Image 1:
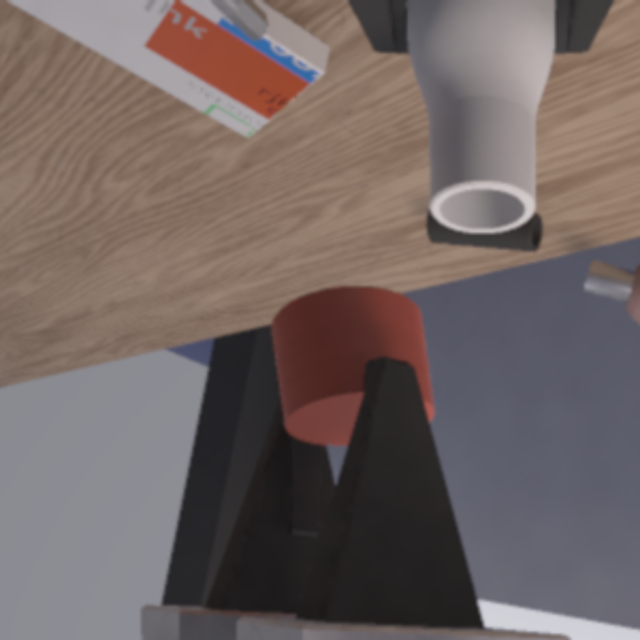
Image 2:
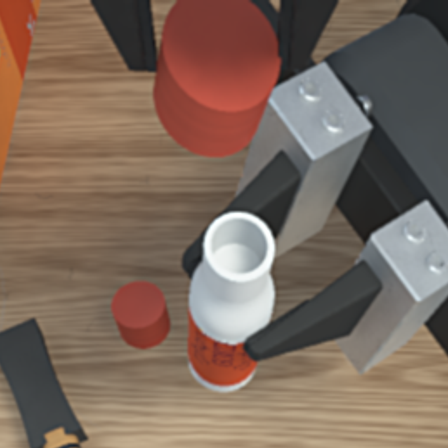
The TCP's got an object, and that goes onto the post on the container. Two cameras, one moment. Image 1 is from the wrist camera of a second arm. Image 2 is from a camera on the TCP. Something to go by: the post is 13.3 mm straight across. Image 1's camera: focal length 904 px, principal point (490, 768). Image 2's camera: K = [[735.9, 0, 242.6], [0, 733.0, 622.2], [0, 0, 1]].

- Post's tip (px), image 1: (482, 210)
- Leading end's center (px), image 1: (346, 321)
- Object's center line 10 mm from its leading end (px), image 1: (358, 403)
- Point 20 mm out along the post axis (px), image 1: (483, 375)
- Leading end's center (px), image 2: (207, 103)
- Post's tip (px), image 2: (239, 245)
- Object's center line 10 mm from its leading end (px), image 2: (219, 60)
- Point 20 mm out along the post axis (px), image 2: (249, 178)
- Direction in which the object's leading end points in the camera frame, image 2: [-0.23, -0.02, 0.97]
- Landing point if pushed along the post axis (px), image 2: (204, 160)
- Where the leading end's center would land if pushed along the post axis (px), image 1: (343, 193)
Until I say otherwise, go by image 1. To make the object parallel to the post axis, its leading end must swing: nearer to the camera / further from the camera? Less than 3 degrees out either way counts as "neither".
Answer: Nearer
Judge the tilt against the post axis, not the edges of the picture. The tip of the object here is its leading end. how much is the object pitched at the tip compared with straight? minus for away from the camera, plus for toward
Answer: -5°
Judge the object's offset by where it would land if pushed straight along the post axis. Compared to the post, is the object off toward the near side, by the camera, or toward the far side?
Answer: Toward the near side, 3.3 mm.
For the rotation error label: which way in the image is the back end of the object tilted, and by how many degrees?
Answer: Right, 7°
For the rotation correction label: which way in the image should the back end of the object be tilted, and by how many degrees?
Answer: Left, 7°
